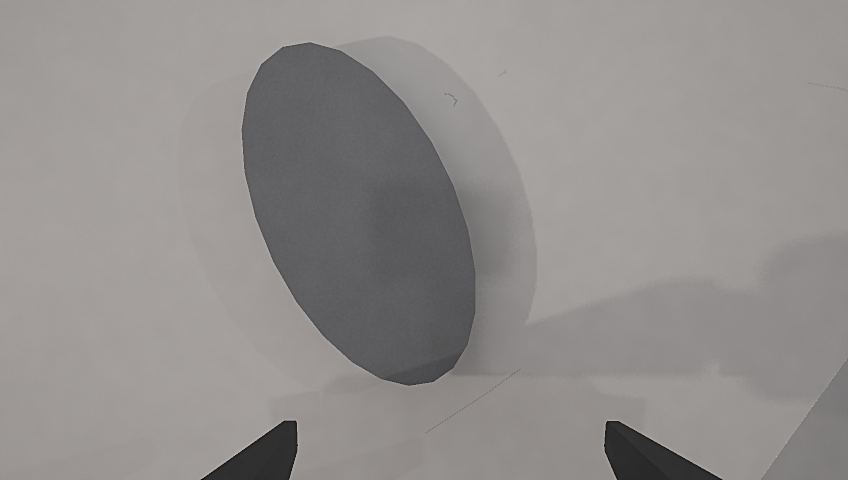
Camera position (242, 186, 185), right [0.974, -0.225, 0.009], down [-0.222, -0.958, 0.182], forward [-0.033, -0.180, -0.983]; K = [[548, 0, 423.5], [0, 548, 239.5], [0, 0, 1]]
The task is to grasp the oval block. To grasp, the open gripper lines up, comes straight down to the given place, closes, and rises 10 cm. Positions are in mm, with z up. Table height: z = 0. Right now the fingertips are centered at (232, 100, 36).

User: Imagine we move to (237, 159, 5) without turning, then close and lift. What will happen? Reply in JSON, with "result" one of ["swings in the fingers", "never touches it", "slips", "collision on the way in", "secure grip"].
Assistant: {"result": "collision on the way in"}

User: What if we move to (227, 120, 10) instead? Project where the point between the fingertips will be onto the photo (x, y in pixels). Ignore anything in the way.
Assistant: (418, 342)

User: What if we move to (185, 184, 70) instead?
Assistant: (155, 208)

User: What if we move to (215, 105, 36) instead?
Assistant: (391, 432)

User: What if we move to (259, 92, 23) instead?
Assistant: (536, 417)
